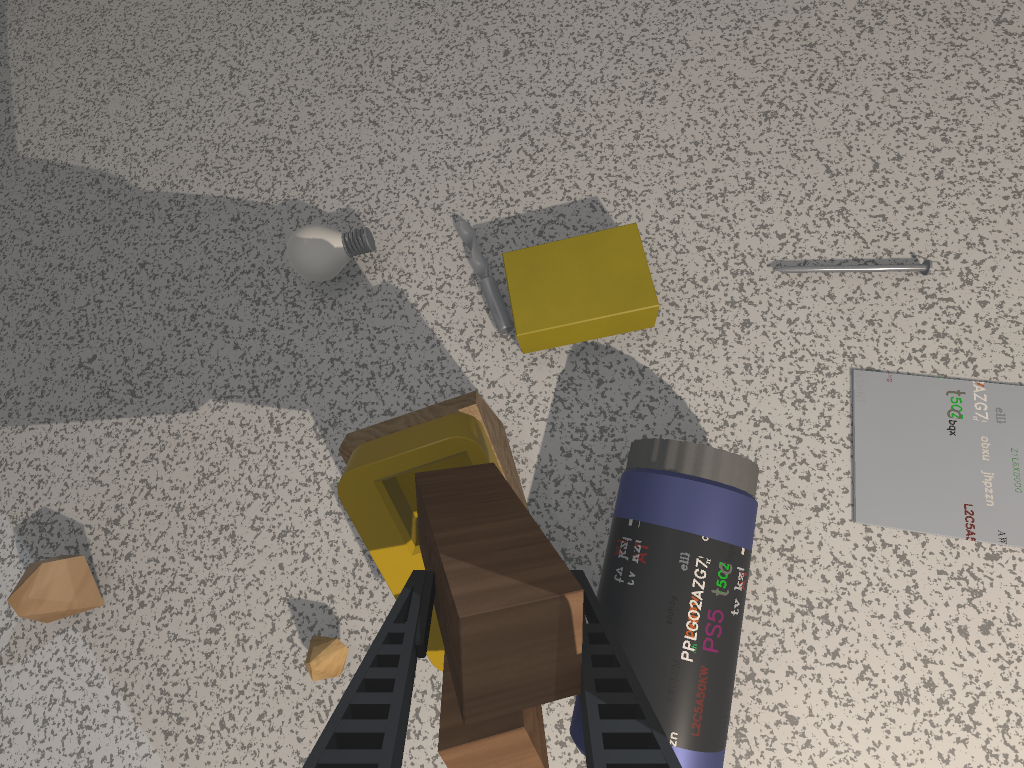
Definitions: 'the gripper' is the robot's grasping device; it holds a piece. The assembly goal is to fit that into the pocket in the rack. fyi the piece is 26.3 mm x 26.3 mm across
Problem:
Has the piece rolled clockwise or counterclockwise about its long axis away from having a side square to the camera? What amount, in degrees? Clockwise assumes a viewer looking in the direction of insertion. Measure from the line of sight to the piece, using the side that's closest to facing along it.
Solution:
Clockwise, 19°
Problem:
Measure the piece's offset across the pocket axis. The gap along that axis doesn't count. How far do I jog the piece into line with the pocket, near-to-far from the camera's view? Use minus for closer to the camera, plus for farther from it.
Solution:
+7.6 mm
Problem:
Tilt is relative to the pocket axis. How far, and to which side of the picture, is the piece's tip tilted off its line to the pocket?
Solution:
13° to the left
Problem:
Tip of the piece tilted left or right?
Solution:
Left
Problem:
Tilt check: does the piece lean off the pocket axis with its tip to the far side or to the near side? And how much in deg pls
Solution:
Far side, 9°
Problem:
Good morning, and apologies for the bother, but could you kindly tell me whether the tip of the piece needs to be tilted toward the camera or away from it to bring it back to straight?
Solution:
Toward
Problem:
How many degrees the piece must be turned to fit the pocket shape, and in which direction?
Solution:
19° counterclockwise
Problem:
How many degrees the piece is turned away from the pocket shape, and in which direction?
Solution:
19° clockwise
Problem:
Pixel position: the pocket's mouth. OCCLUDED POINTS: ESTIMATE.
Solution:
(437, 505)
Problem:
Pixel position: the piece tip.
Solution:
(456, 503)
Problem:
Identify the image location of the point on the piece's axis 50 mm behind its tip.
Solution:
(496, 594)
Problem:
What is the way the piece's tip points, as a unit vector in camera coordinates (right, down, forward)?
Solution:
[-0.30, -0.23, 0.93]
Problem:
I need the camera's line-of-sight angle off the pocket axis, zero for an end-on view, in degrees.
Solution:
35°
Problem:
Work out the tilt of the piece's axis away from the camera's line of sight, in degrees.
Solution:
29°
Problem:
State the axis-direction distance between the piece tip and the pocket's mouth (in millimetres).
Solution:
9.2 mm
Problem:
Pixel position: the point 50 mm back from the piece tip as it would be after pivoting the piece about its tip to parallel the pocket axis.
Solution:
(448, 623)
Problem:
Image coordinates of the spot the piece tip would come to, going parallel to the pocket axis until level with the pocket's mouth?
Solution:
(457, 488)
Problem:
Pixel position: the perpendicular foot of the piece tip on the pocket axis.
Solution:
(436, 521)
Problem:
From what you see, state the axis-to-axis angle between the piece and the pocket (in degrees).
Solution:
16°
